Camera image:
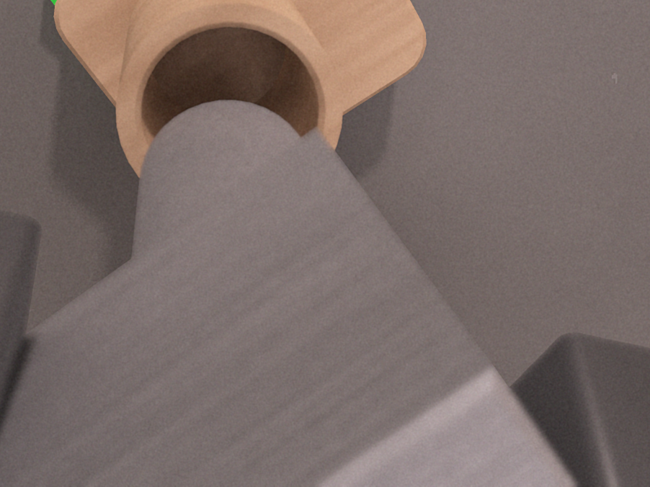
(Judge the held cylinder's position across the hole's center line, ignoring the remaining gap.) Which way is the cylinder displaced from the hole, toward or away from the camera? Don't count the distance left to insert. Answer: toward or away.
away

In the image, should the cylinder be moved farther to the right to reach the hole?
Yes

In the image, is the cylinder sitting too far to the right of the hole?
No

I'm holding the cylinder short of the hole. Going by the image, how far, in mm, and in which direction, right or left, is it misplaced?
2.4 mm, left

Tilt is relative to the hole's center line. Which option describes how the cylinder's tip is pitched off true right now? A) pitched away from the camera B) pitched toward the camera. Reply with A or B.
A
